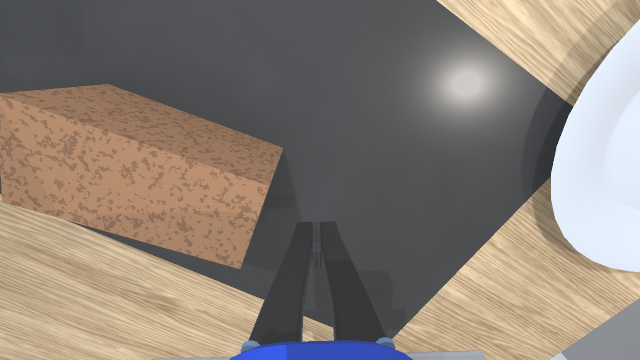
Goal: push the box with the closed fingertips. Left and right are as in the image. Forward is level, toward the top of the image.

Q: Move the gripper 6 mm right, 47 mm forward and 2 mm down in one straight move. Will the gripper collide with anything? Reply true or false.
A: false

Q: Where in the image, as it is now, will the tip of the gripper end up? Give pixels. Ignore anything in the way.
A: (327, 147)

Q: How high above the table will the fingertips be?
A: 38 mm

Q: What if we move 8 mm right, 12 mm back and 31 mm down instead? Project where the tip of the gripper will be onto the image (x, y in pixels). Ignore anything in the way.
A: (327, 218)
